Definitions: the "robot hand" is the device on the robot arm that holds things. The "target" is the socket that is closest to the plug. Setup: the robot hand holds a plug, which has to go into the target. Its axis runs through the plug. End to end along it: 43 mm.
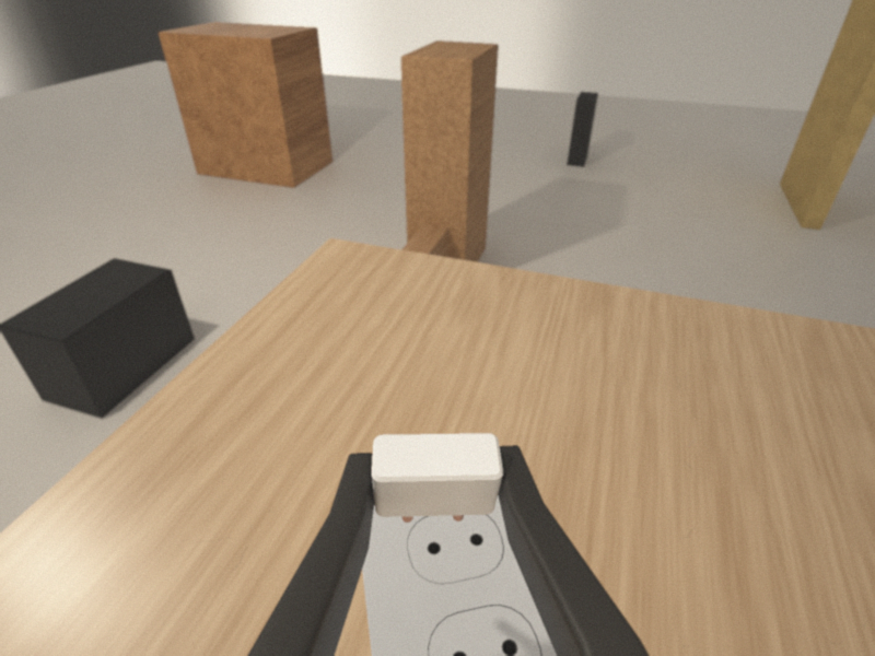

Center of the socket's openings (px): [455, 543]
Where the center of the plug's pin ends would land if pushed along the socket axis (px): [433, 569]
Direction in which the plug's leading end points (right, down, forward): [-0.04, 0.71, 0.70]
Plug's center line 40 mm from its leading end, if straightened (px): [432, 445]
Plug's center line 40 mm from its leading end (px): [436, 459]
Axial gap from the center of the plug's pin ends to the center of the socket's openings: 36.3 mm

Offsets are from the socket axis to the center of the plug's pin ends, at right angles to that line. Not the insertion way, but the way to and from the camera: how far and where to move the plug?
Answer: 11.7 mm farther from the camera

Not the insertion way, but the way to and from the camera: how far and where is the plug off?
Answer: 11.7 mm too close to the camera

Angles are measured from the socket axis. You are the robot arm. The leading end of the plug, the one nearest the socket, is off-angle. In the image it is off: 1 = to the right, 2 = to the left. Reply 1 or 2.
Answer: 2

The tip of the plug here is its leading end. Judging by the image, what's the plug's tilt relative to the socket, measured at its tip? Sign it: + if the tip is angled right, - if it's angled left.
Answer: -2°
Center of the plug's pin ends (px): [432, 517]

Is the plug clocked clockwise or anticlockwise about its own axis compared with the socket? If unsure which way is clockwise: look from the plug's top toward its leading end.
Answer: Clockwise

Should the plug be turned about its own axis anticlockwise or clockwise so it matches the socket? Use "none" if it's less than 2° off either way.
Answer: Anticlockwise

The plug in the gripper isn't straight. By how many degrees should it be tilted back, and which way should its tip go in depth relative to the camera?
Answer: 8°, tip toward the camera
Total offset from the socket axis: 15.0 mm
